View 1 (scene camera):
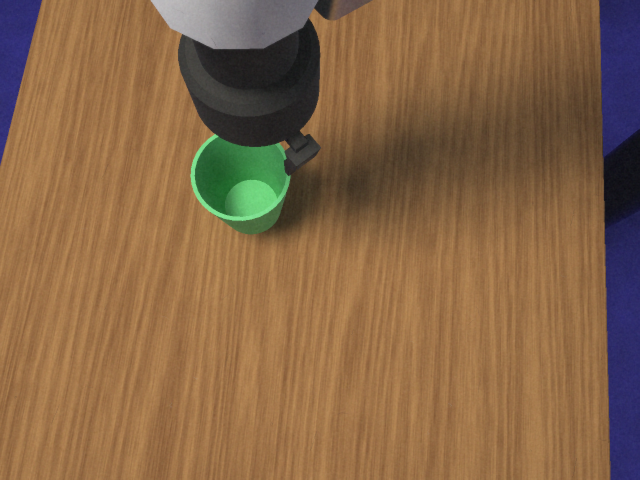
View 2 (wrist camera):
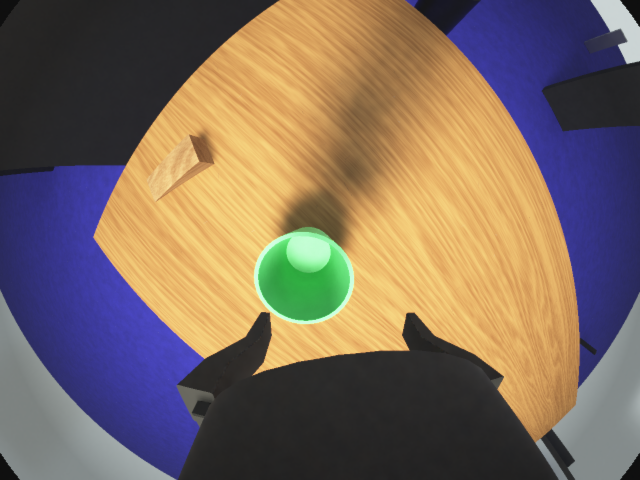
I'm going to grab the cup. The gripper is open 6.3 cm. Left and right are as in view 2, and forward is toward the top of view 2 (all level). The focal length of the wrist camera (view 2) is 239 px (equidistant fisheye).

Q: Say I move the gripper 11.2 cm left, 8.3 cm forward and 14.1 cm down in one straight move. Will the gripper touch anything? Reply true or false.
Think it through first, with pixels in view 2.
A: Path of the gripper's tip: [339, 326] to [219, 168]
Height above the table: 18.7 cm to 4.6 cm
Nothing is in the way.
Answer: false

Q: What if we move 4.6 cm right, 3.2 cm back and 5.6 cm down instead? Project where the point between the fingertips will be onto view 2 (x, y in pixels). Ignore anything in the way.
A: [393, 317]

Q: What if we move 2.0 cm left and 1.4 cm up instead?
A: [291, 345]

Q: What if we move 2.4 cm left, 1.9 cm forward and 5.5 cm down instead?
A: [296, 252]

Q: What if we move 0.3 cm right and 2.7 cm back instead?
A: [342, 368]
